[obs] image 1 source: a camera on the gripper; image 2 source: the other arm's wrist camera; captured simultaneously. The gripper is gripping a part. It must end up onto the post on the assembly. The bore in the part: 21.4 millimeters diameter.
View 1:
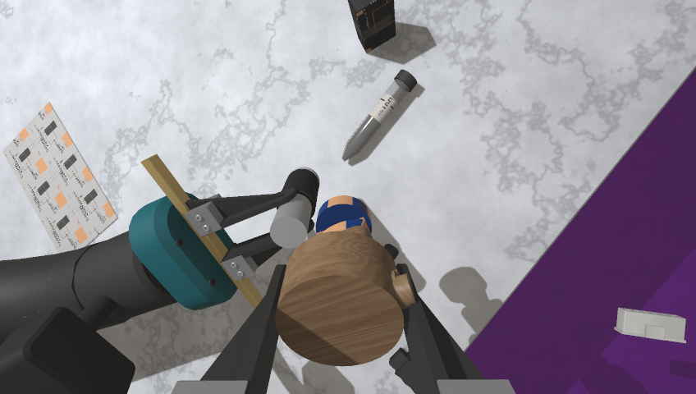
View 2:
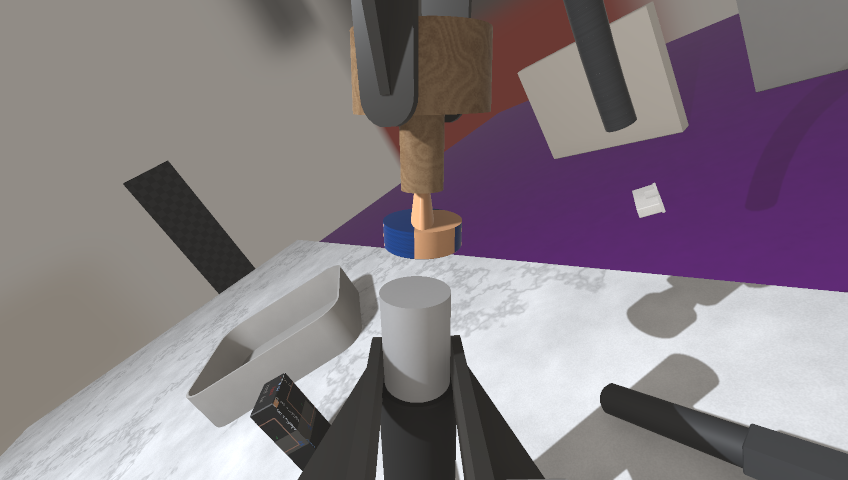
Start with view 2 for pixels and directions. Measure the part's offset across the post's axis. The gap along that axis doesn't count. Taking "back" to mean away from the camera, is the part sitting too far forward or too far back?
too far back

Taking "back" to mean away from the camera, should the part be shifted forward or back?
forward

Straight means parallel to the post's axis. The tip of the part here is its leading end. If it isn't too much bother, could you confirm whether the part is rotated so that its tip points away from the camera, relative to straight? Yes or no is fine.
Yes

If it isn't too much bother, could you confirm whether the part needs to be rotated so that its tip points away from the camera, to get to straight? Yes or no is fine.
No

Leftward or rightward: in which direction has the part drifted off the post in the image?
Rightward
